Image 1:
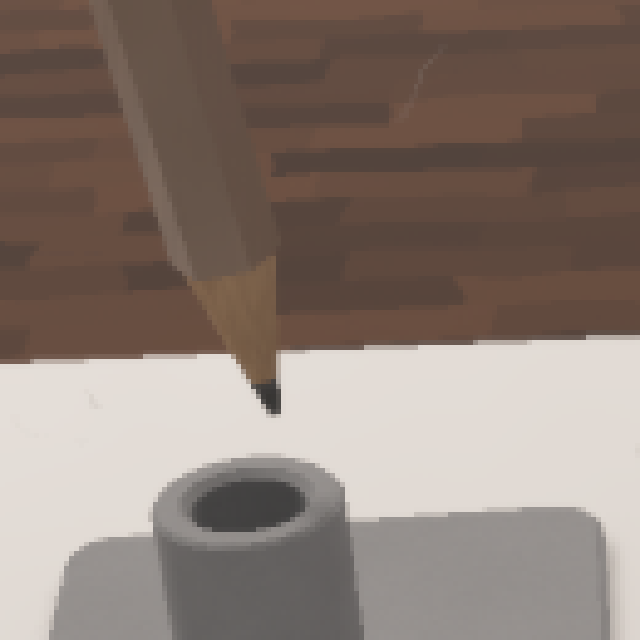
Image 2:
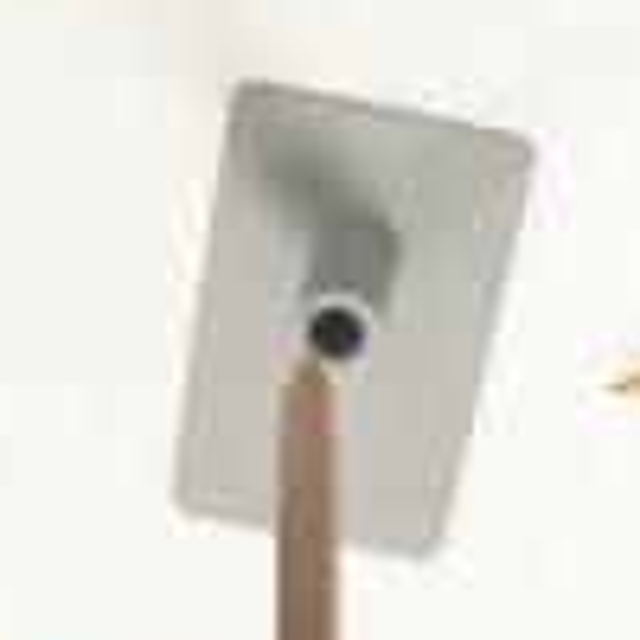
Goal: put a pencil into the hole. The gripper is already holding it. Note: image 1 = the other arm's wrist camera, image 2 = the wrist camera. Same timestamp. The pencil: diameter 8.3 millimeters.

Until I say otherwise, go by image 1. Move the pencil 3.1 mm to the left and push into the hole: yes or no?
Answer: No. Swing the pencil's rear end 7° to the right, pivoting on its leading end. Then make that move, and guide it straight in.
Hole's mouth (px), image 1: (247, 498)
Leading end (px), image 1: (274, 413)
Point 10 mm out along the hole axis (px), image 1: (228, 381)
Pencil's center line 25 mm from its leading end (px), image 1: (181, 105)
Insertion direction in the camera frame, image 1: [0.03, 0.80, 0.60]
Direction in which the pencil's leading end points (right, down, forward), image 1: [0.15, 0.77, 0.62]
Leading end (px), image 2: (309, 353)
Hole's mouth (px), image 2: (334, 334)
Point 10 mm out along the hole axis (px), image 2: (326, 362)
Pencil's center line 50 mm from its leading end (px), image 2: (308, 520)
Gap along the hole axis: 6.7 mm
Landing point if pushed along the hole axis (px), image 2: (315, 334)
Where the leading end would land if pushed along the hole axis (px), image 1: (286, 491)
